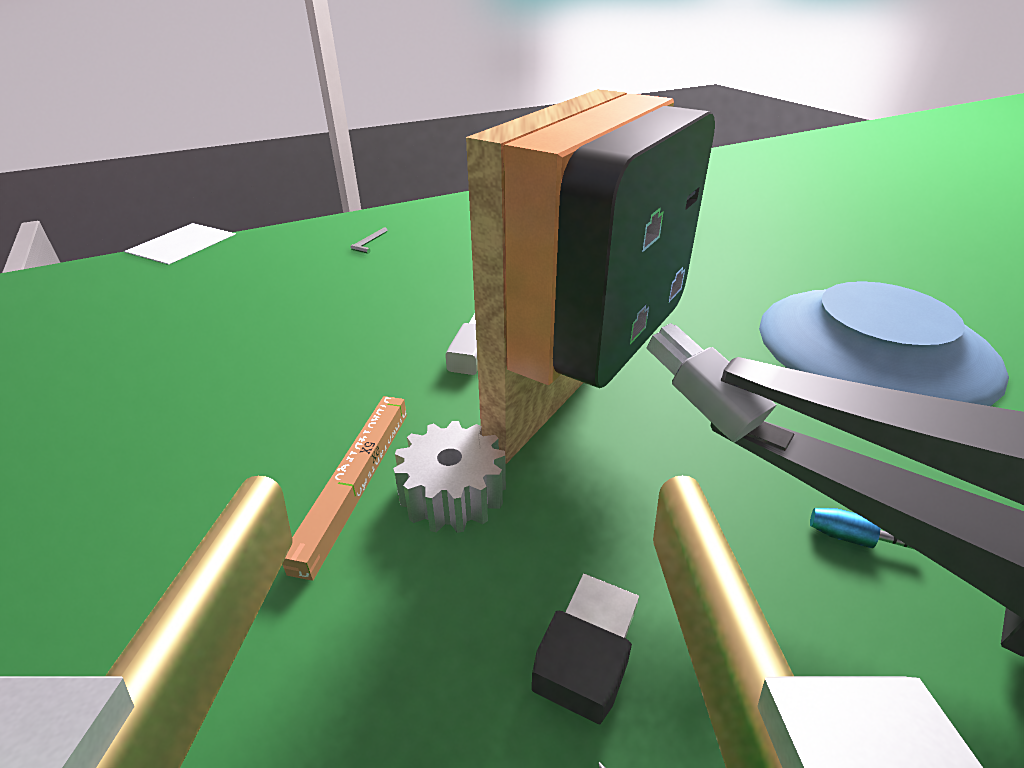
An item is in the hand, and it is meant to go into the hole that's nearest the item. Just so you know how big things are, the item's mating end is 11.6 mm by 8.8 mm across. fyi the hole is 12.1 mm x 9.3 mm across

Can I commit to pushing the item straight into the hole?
Not yet. Tilt the item's tail end 24° up in the image and 7° farther from the camera, pivoting on its tip. Twist it 3° clockwise, as seen from its tail end. Shift the item 2 mm up in the image and 2 mm farther from the camera. Then slide it straight in.
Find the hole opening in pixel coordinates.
(639, 325)
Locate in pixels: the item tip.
(660, 336)
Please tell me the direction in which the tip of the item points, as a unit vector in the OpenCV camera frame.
[-0.58, -0.68, 0.45]
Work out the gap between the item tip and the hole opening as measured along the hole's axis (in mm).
9 mm
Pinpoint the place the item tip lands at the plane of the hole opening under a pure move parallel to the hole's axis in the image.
(636, 328)
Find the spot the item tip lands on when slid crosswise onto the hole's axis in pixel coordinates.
(663, 332)
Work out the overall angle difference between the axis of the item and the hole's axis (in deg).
25°
